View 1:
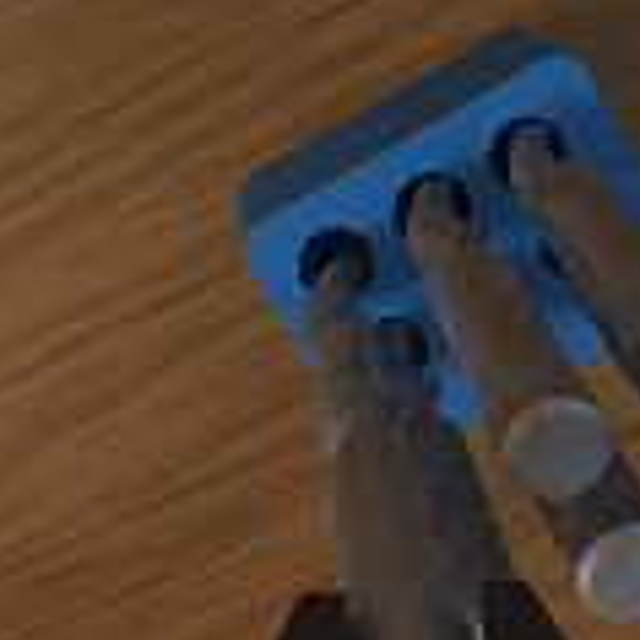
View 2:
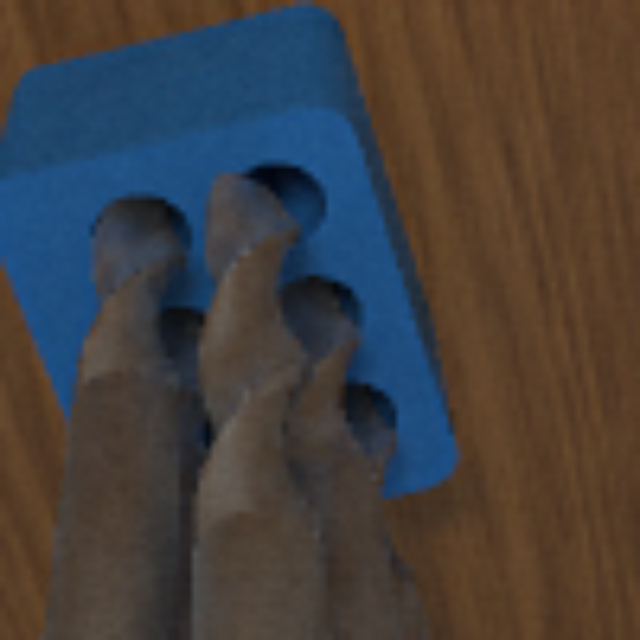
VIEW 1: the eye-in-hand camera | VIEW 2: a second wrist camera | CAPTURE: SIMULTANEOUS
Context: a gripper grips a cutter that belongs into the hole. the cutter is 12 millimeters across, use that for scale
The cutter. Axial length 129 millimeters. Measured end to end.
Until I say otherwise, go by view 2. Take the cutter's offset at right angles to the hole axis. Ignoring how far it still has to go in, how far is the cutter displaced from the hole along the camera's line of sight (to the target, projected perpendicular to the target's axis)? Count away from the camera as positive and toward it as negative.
-1.5 mm
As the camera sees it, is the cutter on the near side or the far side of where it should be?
the near side
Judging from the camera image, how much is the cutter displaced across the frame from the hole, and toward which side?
2.9 mm toward the left
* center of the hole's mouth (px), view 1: (336, 264)
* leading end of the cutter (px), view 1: (333, 287)
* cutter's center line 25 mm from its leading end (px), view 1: (344, 341)
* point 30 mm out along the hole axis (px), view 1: (353, 326)
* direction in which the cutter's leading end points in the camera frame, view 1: [-0.10, -0.20, 0.98]
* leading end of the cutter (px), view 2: (252, 203)
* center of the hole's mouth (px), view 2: (276, 205)
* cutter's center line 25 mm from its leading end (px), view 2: (253, 304)
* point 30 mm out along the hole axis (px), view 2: (281, 331)
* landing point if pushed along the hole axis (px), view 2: (252, 195)
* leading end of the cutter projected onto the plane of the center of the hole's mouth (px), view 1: (332, 284)
